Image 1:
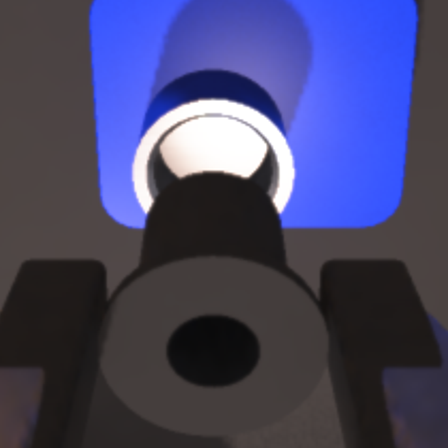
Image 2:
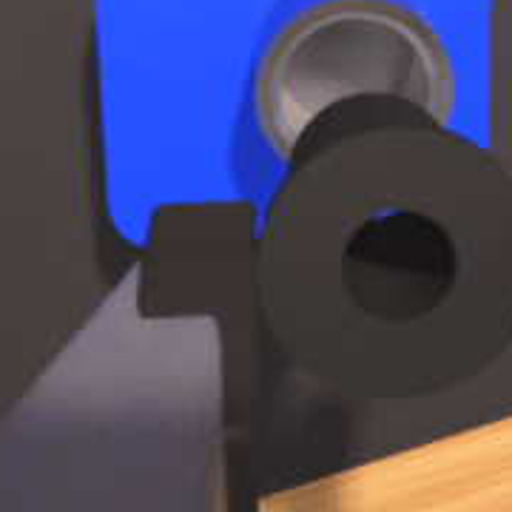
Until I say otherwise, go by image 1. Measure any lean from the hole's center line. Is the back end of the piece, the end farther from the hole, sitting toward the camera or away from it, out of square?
Away from it
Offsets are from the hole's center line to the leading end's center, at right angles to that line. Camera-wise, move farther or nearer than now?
Farther
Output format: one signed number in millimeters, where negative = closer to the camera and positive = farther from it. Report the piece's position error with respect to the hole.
-2
